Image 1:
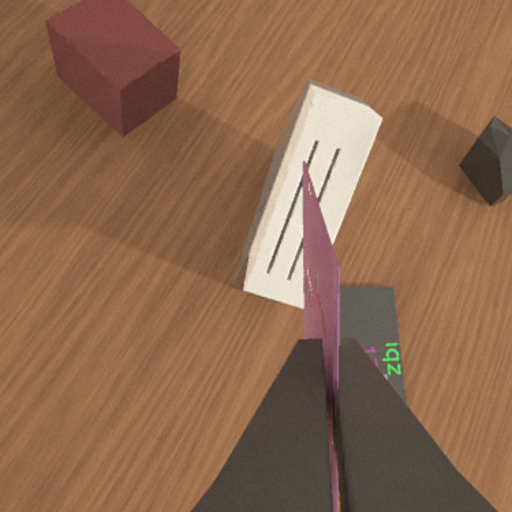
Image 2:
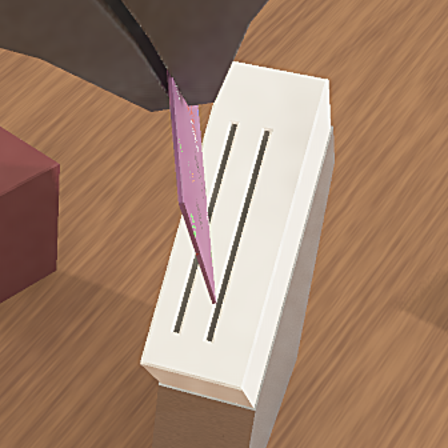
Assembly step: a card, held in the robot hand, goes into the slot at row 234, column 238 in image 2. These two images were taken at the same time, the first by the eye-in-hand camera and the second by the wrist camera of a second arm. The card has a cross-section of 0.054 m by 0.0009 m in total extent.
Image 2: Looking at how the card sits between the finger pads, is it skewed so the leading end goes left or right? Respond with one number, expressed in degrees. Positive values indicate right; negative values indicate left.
-4

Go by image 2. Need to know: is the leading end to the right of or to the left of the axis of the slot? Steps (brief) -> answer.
Leading end at (203, 183), slot at (238, 234)
Gap along the axis ≈ 41.4 mm
Pushed straight in, it lands at (220, 226)
Its miss has a component of 17.8 px left
Scale that way ≈ 4.11 px/mm
Offset = 17.8 / 4.11 = 4.3 mm
Answer: Left

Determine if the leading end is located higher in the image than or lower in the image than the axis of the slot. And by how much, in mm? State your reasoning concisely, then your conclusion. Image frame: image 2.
Leading end at (203, 183), slot at (238, 234)
Gap along the axis ≈ 41.4 mm
Pushed straight in, it lands at (220, 226)
Its miss has a component of 9.0 px toward the top of the picture
Scale that way ≈ 3.95 px/mm
Offset = 9.0 / 3.95 = 2.3 mm
Answer: Higher, 2.3 mm

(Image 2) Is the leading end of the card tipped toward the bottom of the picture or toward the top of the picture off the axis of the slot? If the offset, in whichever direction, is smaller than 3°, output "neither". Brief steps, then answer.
Leading end at (203, 183)
50 mm back along its center line: (184, 110)
If it were straight, that would be at (175, 112)
The difference has a component of 1.1 px toward the top of the picture
At about 5.21 px/mm, that's 1.1 / 5.21 = 0.2 mm
Its rear end leans asin(0.2 / 50) = 0° that way
Answer: neither

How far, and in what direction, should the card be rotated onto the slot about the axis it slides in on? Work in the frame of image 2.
20 degrees clockwise

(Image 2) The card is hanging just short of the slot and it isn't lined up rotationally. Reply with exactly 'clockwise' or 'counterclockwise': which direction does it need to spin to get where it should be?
clockwise

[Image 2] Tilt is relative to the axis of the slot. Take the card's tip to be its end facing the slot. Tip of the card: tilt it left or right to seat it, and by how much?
Right by 2°
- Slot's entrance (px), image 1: (312, 216)
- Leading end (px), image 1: (304, 247)
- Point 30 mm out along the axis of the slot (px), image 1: (316, 242)
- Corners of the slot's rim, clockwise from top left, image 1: (335, 150), (339, 151), (290, 279), (287, 278)
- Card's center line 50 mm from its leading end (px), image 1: (317, 321)
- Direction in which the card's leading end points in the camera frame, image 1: [-0.12, -0.28, 0.95]
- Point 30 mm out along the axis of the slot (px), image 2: (227, 204)
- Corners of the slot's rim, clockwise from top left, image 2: (263, 132), (269, 133), (212, 338), (206, 336)
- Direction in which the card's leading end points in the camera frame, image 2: [0.23, 0.17, 0.96]
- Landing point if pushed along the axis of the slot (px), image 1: (301, 210)
